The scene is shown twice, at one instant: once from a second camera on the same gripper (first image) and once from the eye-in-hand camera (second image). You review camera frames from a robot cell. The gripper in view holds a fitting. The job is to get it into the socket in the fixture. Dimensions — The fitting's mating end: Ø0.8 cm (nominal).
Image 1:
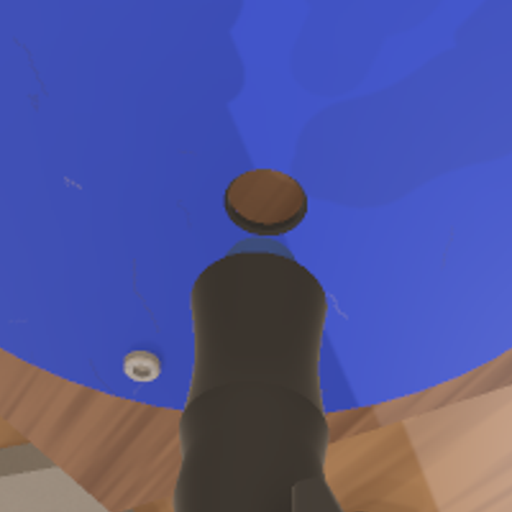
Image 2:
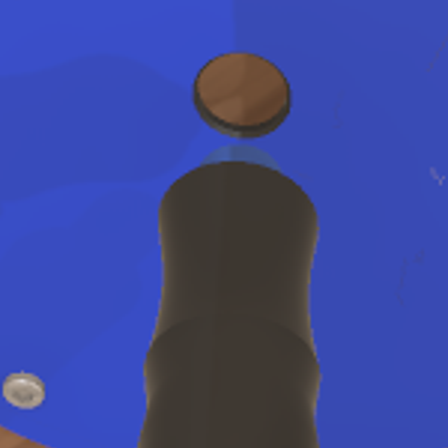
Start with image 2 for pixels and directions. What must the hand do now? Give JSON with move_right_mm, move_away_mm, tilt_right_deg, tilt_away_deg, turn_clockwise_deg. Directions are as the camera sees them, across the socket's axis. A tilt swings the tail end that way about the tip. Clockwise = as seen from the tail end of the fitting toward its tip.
{"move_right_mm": -0.2, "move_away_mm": -1.1, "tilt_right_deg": 0, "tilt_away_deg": -3, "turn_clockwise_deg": 0}
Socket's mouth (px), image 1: [265, 203]
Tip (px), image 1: [260, 265]
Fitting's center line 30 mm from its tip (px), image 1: [252, 477]
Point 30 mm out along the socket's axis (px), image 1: [264, 405]
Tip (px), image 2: [240, 178]
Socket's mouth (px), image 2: [242, 96]
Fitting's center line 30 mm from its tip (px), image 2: [230, 426]
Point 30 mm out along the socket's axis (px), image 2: [231, 308]
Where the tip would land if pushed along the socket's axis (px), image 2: [244, 106]
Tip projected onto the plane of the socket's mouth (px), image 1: [261, 196]
